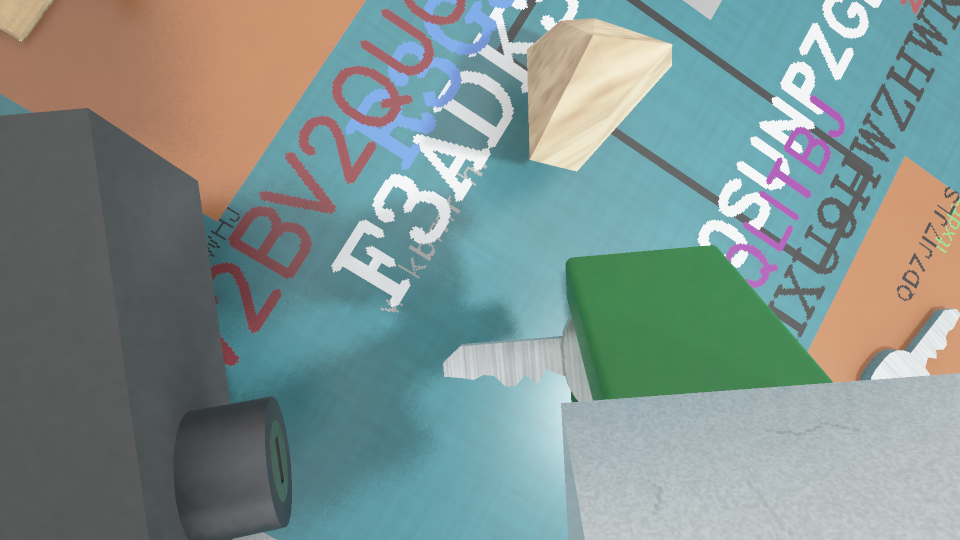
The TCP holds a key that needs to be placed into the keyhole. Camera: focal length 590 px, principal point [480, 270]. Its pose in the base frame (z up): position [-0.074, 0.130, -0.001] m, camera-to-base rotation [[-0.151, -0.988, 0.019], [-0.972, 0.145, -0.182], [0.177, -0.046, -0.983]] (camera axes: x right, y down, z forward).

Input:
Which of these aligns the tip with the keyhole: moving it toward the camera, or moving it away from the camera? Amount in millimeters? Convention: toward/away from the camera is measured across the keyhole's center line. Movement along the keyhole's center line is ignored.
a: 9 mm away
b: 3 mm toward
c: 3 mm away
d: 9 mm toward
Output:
a

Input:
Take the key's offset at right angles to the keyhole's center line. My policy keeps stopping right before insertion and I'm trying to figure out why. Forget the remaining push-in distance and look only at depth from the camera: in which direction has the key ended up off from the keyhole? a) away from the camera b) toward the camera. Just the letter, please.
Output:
b

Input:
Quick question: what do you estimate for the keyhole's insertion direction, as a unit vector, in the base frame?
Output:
[0.00, 1.00, 0.00]

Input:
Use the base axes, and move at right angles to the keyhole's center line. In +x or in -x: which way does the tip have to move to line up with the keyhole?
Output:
-x

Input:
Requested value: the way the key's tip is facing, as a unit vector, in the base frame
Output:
[0.07, 0.97, -0.23]

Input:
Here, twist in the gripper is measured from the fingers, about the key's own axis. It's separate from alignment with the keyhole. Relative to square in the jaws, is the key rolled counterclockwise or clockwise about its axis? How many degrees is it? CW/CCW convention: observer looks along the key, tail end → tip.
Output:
clockwise, 25°

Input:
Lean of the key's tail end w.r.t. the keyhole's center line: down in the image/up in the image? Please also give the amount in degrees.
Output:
down, 6°

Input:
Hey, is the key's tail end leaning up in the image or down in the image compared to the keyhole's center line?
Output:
down

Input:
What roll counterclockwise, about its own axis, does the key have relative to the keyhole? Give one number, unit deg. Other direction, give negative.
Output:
2

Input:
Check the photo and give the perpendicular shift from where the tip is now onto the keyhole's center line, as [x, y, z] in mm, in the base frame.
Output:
[-11.0, 0.0, -7.3]

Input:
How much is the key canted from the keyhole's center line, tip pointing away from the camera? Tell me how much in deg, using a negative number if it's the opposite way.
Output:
13

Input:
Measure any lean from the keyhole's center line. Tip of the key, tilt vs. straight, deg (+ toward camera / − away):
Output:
-13°

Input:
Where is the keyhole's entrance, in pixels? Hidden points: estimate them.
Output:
[279, 459]

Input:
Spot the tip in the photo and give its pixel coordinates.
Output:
[444, 368]

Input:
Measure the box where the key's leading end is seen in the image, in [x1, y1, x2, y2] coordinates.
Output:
[442, 360, 445, 376]

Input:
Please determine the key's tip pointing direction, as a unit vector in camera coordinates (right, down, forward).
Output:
[-0.99, 0.09, 0.05]

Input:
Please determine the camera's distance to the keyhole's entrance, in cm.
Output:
10.8 cm

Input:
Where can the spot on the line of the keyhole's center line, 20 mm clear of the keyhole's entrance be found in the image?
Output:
[400, 436]

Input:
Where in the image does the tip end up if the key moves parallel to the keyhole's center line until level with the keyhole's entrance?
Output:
[261, 401]
